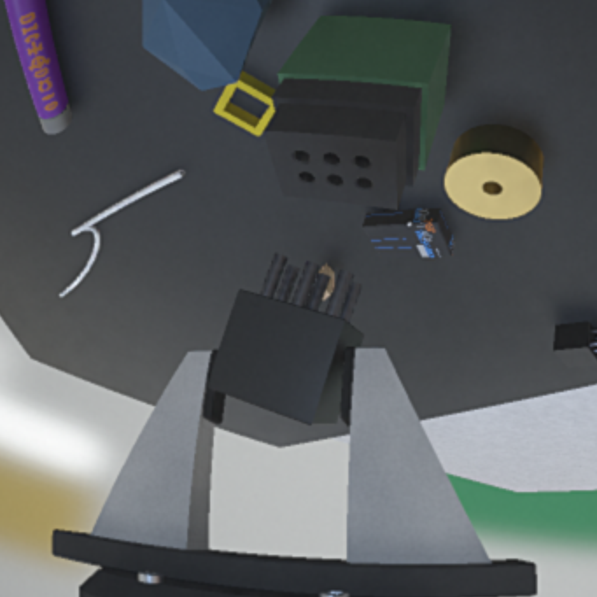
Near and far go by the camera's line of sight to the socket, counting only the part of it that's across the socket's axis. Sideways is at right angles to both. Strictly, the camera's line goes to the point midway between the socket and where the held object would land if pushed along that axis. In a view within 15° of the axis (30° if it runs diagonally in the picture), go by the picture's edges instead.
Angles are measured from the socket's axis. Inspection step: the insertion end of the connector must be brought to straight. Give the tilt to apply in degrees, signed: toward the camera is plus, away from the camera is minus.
-17°
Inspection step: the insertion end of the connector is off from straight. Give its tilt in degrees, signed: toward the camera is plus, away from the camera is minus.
17°
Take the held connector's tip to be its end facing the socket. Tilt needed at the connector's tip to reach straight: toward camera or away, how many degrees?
Away, 17°
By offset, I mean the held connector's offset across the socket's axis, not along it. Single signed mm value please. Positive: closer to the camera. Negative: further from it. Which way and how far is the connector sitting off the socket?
3.5
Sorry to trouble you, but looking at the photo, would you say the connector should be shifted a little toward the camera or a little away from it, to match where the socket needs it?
away
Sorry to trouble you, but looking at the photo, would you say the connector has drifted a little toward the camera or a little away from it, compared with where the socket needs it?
toward
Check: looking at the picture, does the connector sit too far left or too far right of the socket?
Too far right
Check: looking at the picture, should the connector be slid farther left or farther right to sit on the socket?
Farther left
